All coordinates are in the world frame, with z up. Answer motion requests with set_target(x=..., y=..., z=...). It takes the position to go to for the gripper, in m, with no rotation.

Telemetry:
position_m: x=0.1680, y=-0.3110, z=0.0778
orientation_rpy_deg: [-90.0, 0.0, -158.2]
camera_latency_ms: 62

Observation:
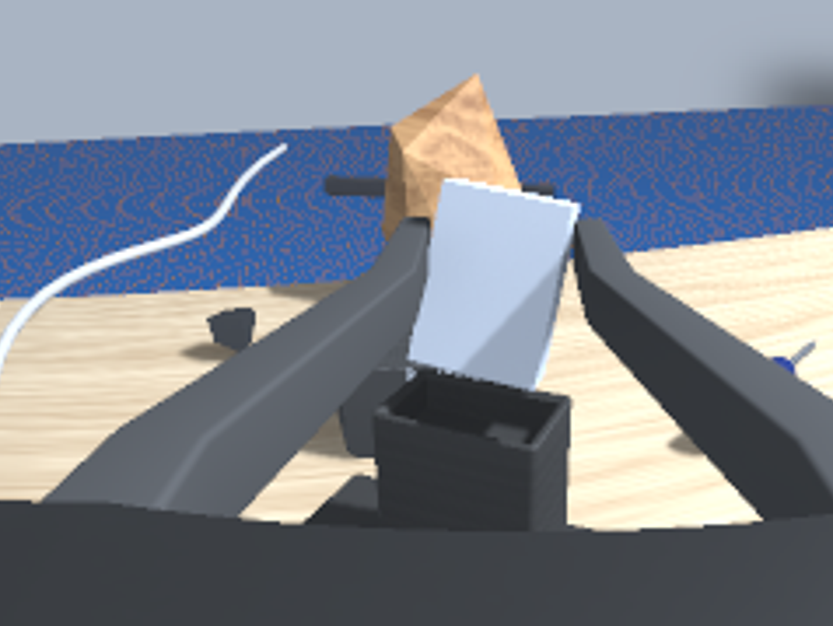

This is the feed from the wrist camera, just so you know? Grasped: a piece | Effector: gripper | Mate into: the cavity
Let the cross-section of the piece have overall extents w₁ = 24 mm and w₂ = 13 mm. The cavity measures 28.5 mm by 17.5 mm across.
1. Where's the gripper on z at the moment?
0.0778
